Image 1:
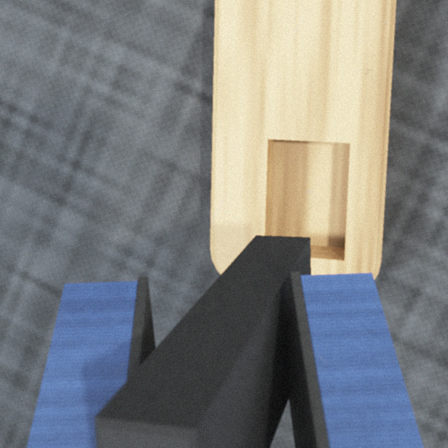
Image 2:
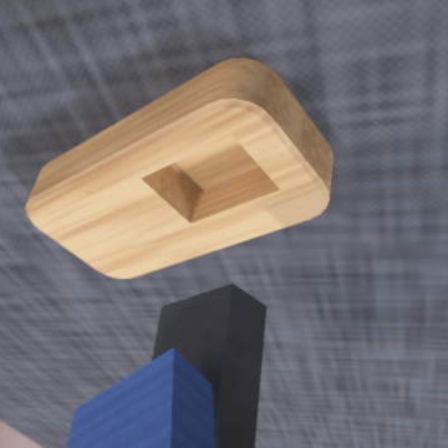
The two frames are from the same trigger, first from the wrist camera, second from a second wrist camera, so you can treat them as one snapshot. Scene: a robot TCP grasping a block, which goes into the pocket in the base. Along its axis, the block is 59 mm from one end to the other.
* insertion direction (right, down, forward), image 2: [0.17, -0.85, 0.51]
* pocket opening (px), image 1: (306, 199)
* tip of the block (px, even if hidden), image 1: (284, 284)
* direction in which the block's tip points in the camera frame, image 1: [0.27, -0.14, 0.95]
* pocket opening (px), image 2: (209, 183)
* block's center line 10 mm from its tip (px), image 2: (205, 357)
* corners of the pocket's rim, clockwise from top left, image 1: (267, 138), (350, 143), (344, 260), (264, 254)

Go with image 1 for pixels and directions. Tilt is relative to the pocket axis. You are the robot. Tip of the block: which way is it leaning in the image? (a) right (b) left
a

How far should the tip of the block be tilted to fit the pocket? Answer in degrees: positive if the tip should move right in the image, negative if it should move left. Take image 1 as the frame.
-4°
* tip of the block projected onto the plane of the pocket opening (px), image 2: (239, 173)
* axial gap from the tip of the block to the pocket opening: 30.9 mm

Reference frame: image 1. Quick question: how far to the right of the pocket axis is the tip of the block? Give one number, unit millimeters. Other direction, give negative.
-0.6
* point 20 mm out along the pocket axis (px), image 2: (191, 262)
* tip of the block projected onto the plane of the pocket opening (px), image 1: (302, 235)

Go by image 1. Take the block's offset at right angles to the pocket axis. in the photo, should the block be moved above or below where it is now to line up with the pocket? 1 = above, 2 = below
1

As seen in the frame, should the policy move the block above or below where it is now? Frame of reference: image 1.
Above
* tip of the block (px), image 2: (213, 304)
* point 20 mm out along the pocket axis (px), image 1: (296, 223)

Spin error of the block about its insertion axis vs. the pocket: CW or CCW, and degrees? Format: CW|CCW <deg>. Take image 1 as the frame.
CCW 3

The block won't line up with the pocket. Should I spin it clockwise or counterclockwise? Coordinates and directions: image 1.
Spin it 3° clockwise.

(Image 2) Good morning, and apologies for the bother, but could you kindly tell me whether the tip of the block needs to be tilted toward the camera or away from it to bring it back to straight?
Away

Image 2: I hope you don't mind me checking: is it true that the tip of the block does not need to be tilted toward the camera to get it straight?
Yes

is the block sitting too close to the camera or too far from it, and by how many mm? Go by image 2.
too close to the camera, 5.1 mm

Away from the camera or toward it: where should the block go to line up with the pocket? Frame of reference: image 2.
Away from it
